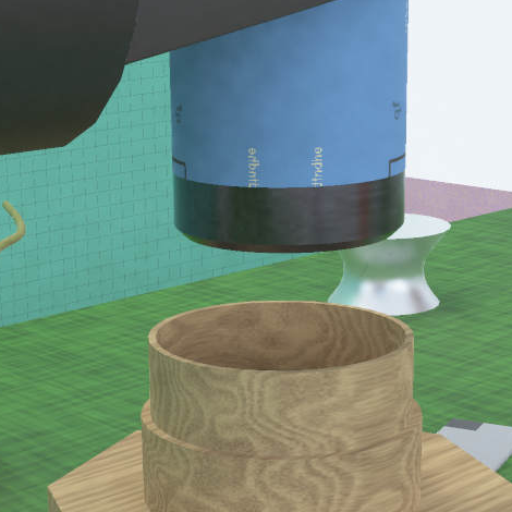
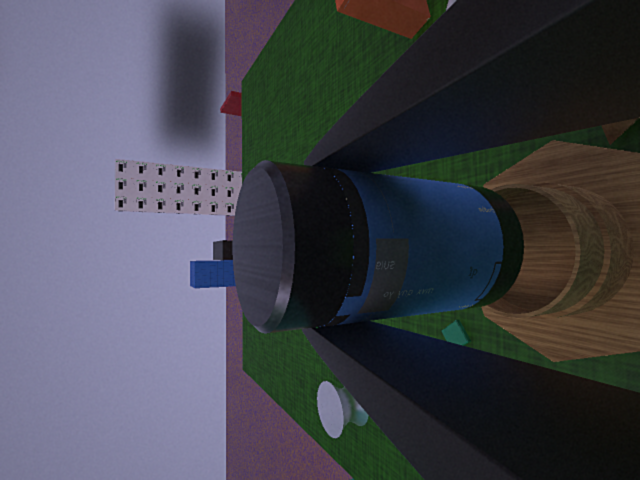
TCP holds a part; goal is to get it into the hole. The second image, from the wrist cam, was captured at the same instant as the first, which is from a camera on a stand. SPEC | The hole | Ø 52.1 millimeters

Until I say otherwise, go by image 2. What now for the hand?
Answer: It's lined up and straight, so slide it straight in.
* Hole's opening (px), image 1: (279, 333)
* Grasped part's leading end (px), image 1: (288, 230)
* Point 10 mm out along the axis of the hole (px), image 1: (279, 287)
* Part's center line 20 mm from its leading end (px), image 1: (287, 132)
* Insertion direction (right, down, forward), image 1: [0.03, 0.96, 0.26]
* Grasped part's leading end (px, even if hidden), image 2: (468, 246)
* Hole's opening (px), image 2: (506, 250)
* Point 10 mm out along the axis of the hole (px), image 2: (491, 250)
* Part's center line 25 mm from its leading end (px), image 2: (421, 246)
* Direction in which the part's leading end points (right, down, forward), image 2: [0.88, 0.00, 0.48]
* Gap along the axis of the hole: 22.1 mm
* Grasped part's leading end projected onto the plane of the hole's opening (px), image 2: (504, 246)
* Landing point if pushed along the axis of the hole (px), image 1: (288, 334)
